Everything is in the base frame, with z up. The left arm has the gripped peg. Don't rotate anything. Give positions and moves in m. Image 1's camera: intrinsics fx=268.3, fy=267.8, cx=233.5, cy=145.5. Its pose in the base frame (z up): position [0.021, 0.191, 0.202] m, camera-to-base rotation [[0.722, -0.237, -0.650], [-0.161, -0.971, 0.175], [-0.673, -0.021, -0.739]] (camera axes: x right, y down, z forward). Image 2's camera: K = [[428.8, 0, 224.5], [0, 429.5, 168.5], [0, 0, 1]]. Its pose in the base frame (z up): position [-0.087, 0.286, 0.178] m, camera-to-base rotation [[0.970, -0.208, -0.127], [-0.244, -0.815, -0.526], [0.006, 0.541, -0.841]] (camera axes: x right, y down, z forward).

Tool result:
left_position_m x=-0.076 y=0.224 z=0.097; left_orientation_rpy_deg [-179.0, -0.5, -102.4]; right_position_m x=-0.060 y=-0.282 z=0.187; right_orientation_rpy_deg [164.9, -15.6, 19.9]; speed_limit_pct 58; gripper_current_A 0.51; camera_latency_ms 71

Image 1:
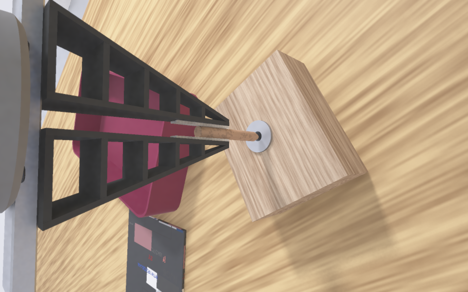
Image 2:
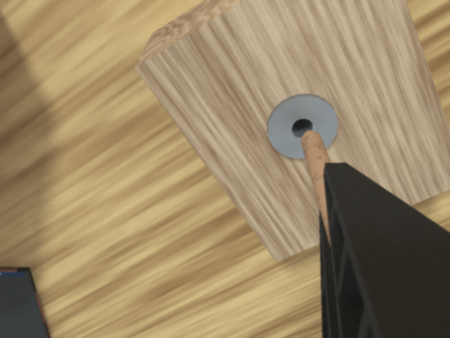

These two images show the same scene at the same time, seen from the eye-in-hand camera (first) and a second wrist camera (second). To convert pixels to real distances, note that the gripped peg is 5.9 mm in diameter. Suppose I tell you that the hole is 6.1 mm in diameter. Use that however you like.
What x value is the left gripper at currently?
-0.076
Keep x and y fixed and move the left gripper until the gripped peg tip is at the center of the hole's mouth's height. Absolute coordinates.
x=-0.076 y=0.224 z=0.094
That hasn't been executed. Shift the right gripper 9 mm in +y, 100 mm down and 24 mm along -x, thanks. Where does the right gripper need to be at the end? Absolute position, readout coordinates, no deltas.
x=-0.084 y=-0.273 z=0.087
